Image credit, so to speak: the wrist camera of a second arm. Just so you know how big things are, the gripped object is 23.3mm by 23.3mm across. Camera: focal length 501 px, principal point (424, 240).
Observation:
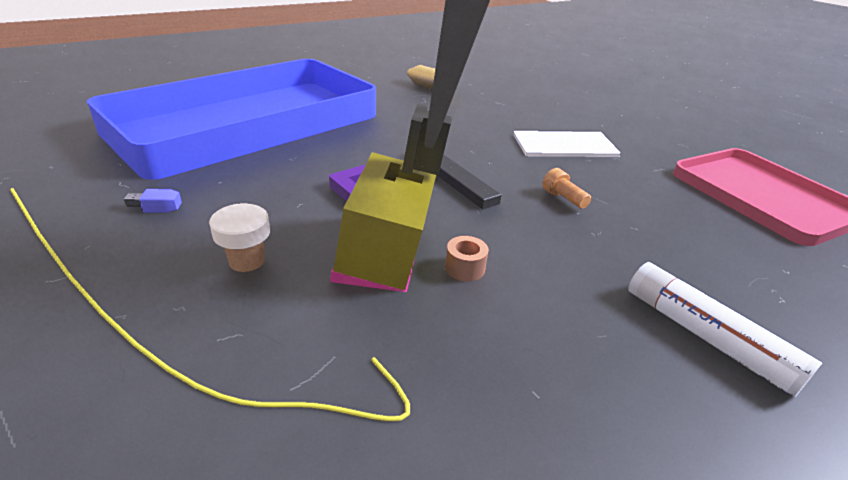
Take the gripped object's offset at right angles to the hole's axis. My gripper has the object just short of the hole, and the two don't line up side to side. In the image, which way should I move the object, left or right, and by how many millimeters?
Left, 9.3 mm

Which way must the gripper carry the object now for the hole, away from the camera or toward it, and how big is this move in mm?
Toward the camera, 5.8 mm.

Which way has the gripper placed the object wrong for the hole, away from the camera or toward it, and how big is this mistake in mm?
Away from the camera, 5.8 mm.

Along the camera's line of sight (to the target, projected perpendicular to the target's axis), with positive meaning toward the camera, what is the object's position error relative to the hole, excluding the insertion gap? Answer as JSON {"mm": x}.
{"mm": -5.8}

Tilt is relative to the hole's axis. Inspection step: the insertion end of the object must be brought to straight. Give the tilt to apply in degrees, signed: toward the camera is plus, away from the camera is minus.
3.0°
